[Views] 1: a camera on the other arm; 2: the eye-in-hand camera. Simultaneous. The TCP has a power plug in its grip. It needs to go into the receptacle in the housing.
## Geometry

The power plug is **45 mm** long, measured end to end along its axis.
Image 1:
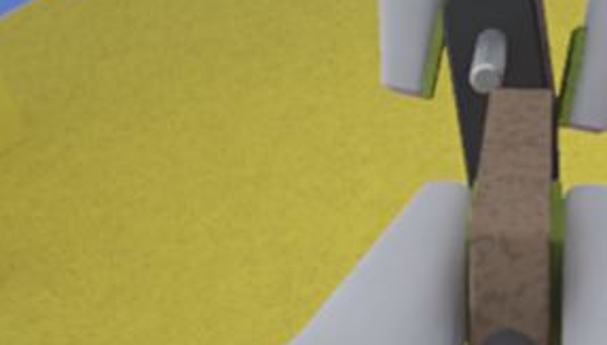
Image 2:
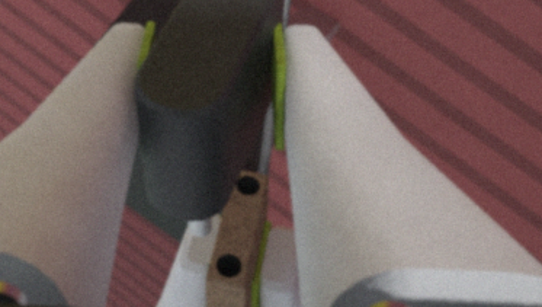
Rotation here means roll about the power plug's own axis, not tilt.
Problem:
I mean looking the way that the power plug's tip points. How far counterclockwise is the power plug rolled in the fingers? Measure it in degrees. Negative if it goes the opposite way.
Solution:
-19.3
